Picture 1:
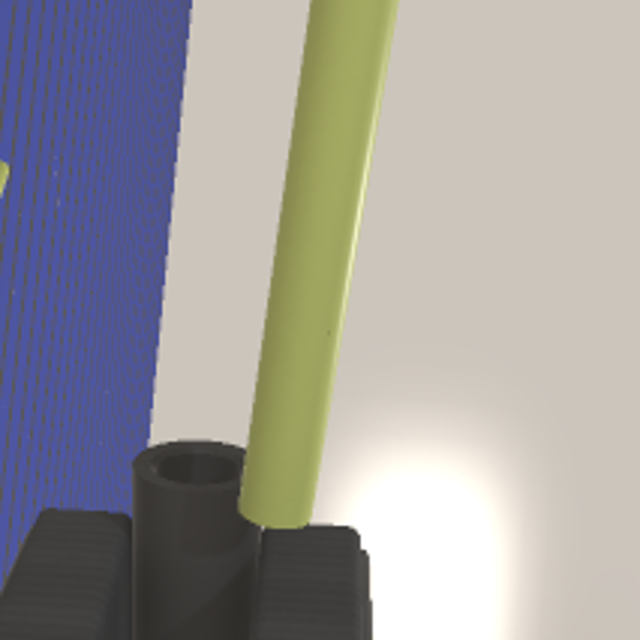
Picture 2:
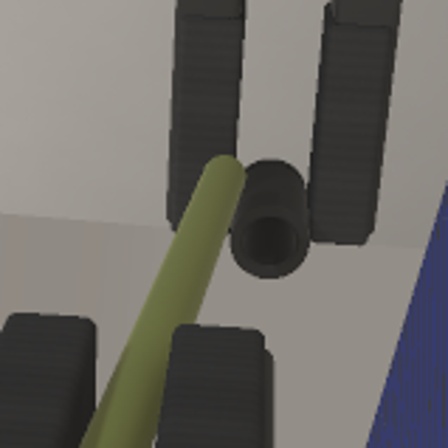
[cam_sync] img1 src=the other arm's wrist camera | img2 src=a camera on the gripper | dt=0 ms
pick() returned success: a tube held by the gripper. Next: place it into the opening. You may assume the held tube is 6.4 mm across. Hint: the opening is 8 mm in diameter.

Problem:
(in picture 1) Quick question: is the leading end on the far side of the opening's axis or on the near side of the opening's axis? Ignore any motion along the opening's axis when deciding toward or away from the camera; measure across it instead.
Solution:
near side
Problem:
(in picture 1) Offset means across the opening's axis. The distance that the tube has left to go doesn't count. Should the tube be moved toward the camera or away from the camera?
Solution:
away from the camera
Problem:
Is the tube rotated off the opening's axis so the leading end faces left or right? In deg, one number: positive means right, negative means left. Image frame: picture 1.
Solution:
-5
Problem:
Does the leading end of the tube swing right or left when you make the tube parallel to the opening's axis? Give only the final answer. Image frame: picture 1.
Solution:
right
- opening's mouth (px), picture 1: (198, 464)
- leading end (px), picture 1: (275, 512)
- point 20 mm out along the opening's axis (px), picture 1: (203, 251)
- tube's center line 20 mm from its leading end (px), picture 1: (310, 287)
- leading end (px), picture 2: (224, 175)
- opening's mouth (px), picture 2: (269, 242)
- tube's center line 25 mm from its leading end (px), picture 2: (201, 233)
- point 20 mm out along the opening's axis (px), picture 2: (269, 295)
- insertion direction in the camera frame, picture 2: [0.09, -0.44, 0.89]
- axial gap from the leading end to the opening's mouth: 0.4 mm
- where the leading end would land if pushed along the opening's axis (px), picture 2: (225, 174)
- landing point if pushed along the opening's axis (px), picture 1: (274, 516)
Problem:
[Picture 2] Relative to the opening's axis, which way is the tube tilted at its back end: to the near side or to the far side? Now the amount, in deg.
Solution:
0°
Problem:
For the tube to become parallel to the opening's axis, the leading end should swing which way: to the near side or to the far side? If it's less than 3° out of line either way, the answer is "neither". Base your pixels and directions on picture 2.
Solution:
neither
